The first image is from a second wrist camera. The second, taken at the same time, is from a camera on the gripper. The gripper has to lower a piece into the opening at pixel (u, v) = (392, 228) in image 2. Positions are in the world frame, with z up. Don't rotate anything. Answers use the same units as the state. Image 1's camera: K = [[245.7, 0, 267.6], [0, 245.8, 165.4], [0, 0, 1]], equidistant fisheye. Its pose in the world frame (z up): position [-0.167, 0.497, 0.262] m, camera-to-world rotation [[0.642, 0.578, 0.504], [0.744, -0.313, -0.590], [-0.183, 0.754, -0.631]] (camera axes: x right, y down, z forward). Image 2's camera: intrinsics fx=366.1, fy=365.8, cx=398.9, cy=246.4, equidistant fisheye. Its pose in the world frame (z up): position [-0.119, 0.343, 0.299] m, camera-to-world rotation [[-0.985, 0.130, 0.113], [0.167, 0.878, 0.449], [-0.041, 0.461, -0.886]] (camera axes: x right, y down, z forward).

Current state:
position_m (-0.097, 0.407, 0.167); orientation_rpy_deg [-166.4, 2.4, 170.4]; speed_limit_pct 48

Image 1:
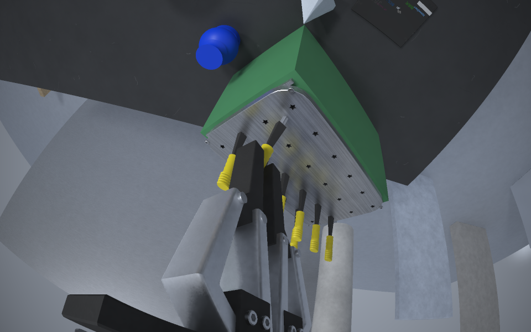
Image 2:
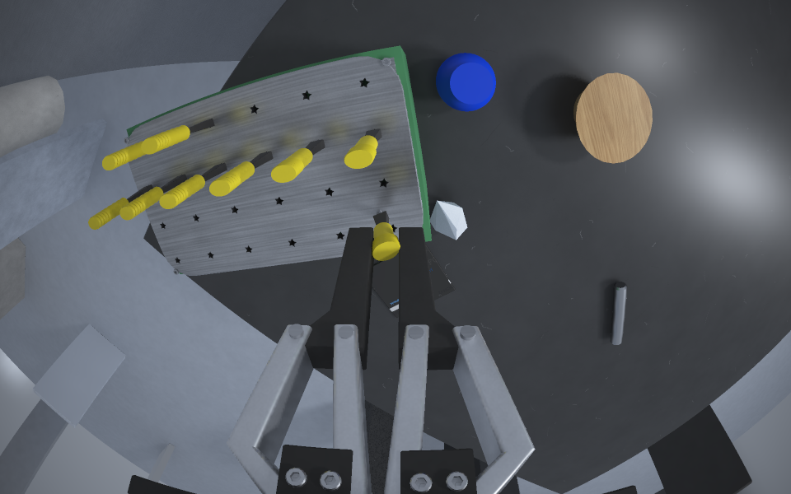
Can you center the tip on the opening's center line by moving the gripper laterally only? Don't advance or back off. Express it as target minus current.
(-0.005, 0.010, 0.000)
